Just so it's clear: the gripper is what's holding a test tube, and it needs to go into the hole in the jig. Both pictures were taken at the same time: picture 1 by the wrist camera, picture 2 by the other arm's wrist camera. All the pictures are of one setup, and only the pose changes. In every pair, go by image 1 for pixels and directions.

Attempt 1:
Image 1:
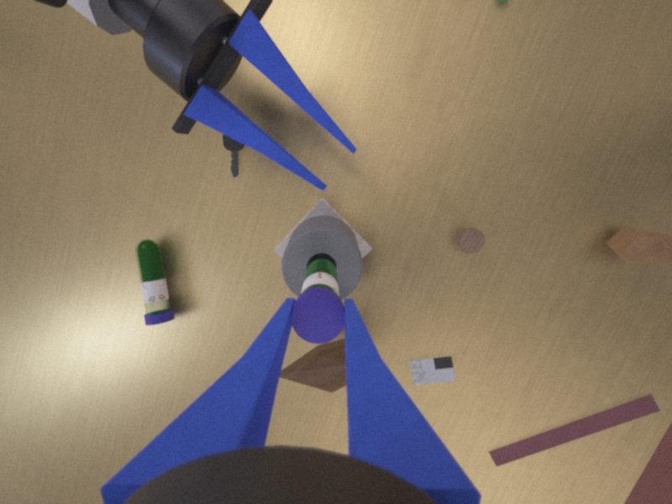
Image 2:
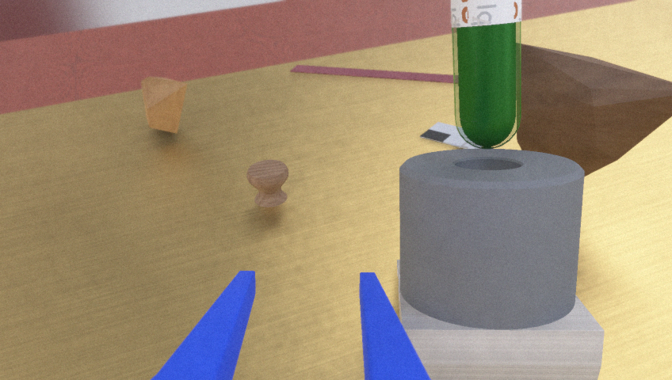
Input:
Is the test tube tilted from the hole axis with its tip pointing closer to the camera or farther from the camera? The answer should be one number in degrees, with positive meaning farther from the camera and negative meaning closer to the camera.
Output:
4.3
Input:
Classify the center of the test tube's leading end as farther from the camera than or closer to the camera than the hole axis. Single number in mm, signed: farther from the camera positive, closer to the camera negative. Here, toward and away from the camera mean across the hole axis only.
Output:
-0.1

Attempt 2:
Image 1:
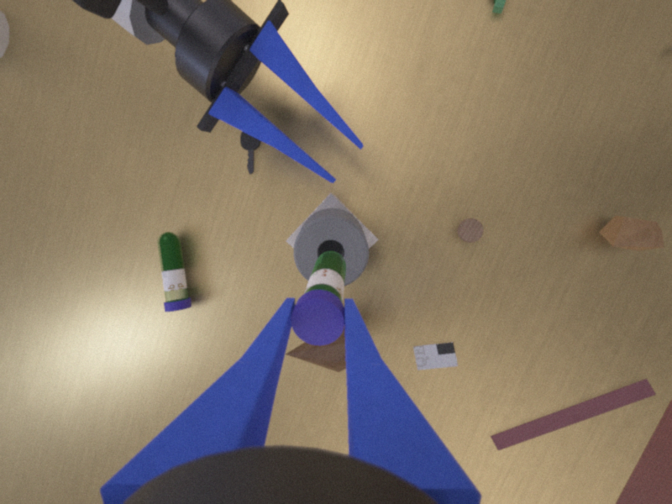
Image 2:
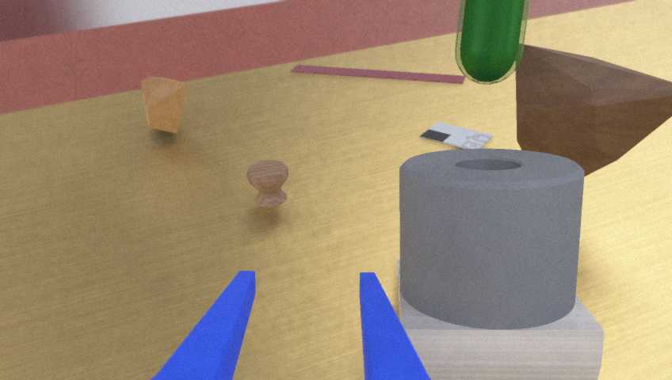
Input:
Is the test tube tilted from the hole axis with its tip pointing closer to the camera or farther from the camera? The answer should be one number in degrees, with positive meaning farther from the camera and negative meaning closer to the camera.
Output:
-4.1
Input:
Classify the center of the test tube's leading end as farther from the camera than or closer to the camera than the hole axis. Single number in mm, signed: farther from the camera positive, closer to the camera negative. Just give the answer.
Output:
-1.8

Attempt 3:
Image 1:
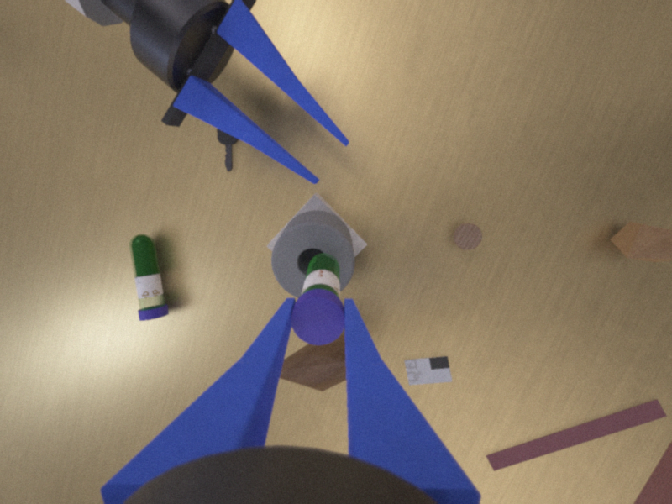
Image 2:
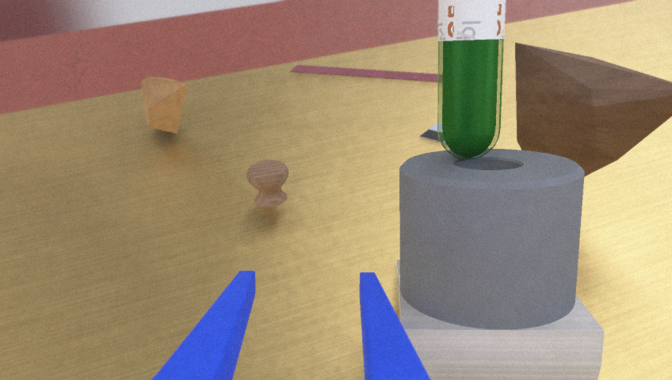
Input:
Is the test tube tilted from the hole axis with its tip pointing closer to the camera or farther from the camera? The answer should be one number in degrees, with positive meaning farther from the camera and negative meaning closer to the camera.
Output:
0.0

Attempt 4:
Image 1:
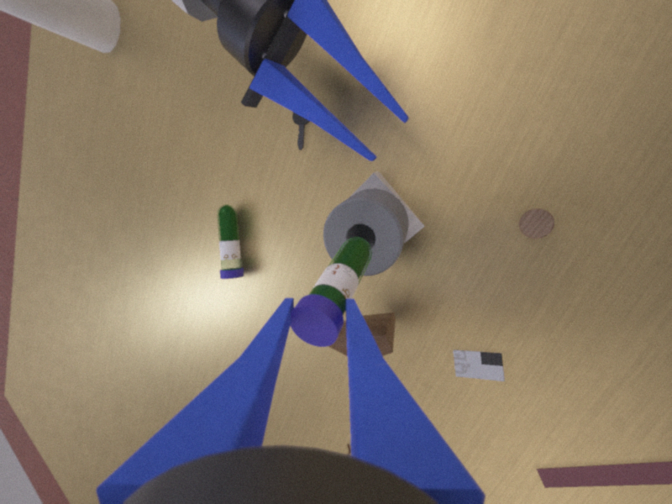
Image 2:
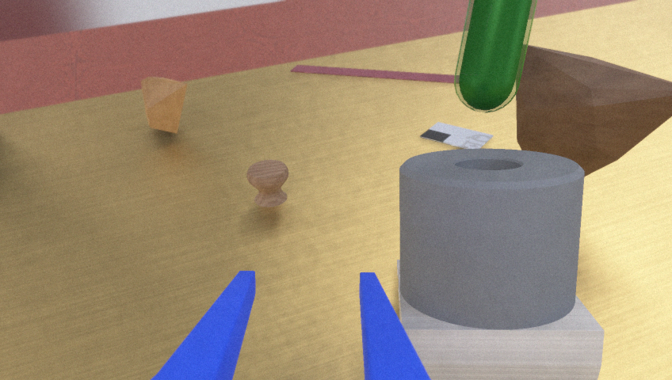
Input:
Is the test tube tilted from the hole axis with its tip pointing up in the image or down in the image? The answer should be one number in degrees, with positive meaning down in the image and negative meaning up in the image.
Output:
-11.6

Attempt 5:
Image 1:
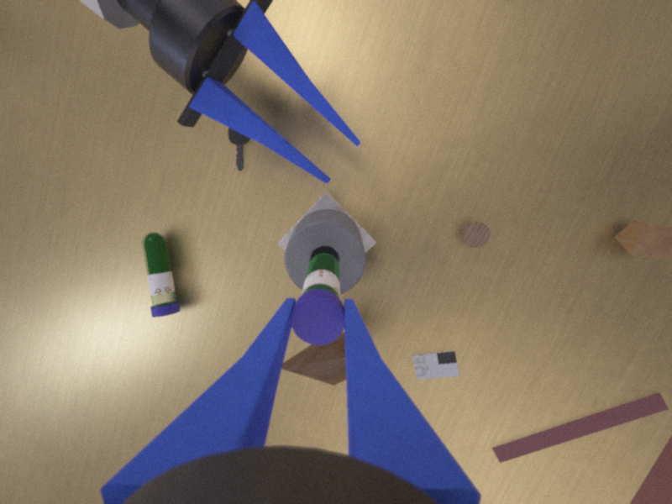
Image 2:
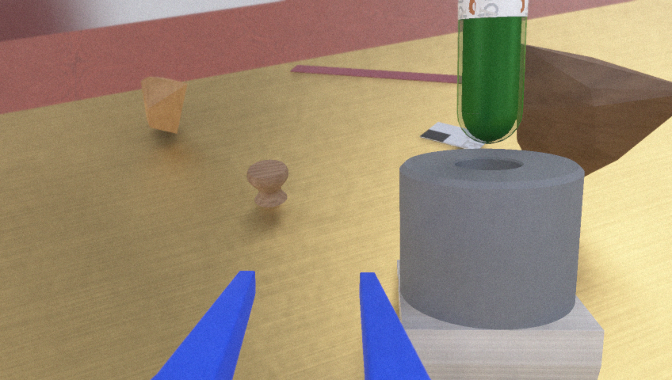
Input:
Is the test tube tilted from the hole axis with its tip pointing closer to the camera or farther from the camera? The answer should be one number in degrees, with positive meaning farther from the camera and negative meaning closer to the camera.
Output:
0.3
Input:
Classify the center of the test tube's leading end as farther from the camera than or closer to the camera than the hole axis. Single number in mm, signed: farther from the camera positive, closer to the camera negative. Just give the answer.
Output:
0.0

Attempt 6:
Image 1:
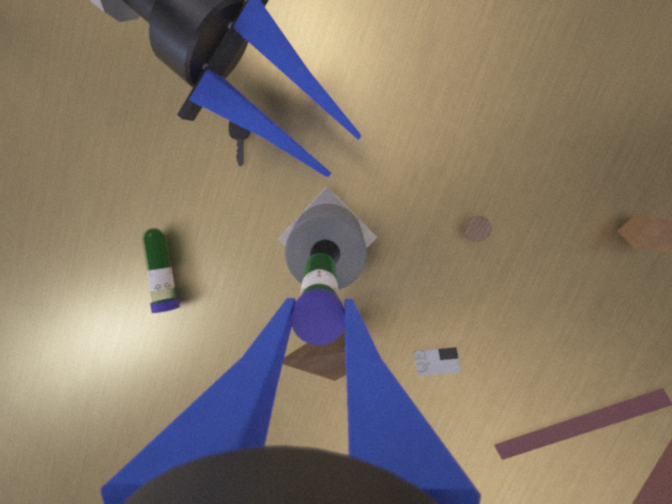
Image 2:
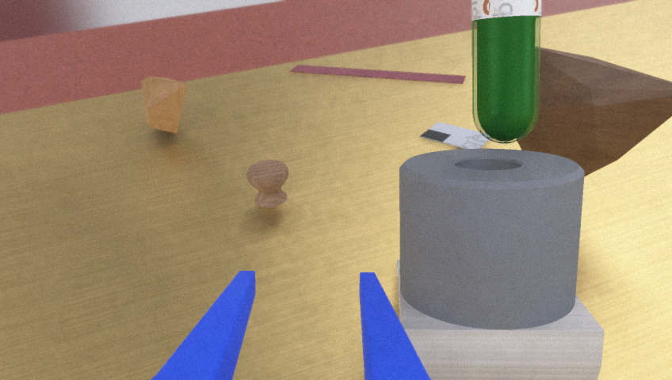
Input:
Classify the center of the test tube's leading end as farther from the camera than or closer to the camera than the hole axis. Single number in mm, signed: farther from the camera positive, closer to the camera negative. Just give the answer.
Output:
5.4
